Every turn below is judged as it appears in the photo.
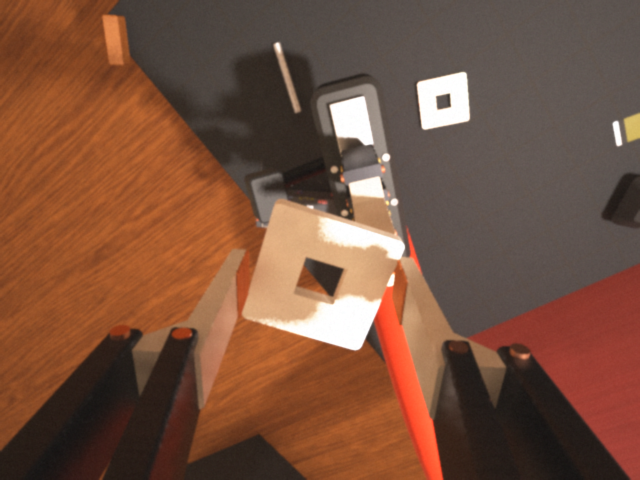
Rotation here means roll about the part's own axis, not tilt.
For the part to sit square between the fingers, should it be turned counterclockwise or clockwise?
Counterclockwise
